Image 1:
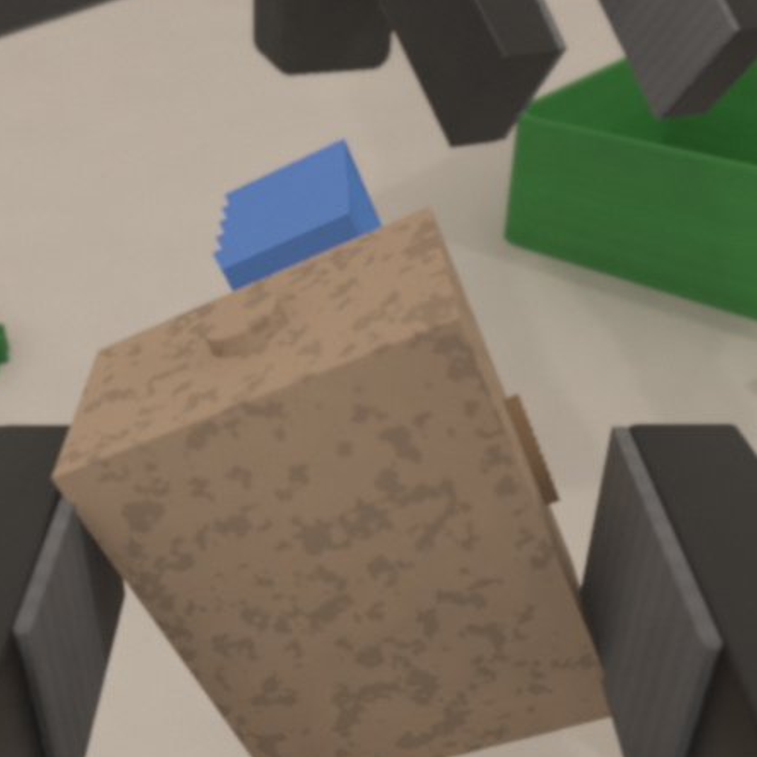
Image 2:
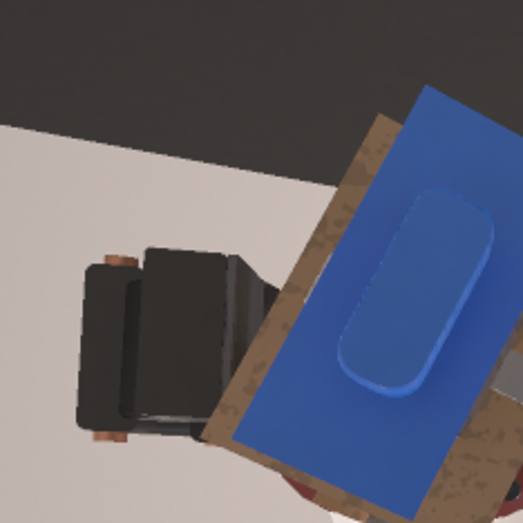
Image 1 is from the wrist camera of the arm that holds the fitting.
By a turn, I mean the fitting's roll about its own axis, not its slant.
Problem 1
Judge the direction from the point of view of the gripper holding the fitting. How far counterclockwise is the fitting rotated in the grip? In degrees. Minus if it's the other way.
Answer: 24
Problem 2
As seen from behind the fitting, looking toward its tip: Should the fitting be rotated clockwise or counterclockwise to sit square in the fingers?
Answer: Clockwise
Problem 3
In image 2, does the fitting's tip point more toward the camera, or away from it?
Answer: Toward
